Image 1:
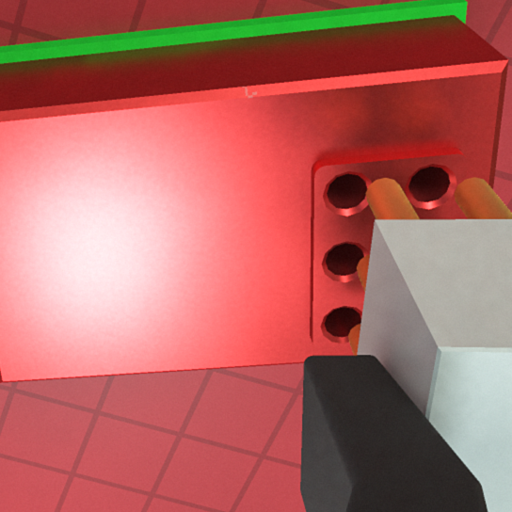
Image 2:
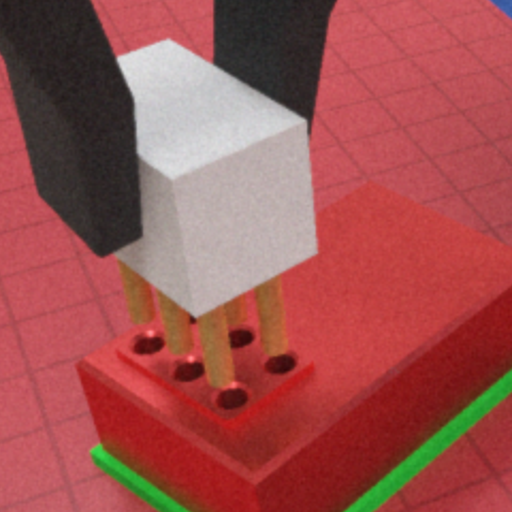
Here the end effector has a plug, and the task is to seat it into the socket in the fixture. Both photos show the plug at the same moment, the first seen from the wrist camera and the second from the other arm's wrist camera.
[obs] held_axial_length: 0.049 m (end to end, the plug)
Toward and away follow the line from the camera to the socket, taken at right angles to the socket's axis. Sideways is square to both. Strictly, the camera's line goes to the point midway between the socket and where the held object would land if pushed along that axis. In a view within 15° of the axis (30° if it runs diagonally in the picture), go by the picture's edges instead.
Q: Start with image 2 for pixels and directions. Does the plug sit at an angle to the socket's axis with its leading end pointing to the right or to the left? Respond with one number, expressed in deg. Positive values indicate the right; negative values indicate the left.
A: -2

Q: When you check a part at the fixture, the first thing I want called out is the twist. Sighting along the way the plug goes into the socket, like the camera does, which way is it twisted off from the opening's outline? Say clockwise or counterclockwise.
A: clockwise

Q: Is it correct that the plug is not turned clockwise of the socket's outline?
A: No

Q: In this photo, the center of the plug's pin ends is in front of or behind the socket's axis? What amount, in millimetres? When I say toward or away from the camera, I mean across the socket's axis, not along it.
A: 4 mm in front

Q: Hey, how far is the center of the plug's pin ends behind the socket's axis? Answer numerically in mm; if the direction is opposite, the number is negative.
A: -4
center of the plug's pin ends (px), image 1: (415, 267)
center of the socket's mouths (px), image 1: (385, 259)
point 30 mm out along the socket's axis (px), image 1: (445, 377)
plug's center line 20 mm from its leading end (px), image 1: (456, 344)
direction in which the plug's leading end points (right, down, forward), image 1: [0.09, -0.47, 0.88]
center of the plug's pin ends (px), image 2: (208, 331)
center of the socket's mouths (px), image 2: (213, 352)
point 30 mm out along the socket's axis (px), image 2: (184, 225)
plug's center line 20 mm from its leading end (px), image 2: (194, 245)
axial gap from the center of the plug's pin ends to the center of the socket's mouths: 8 mm
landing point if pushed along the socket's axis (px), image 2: (215, 364)
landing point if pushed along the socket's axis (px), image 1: (400, 240)
